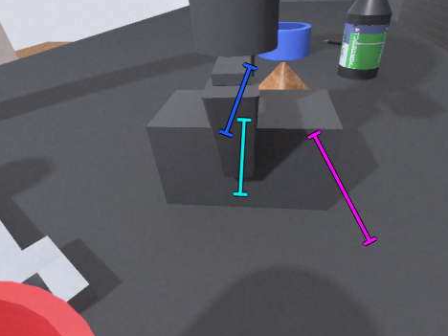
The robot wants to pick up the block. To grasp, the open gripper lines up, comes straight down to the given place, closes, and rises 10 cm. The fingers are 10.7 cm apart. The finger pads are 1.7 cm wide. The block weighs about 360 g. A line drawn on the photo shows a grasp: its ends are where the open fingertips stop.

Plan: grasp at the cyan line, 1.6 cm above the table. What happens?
It's held firmly, and lifts cleanly.
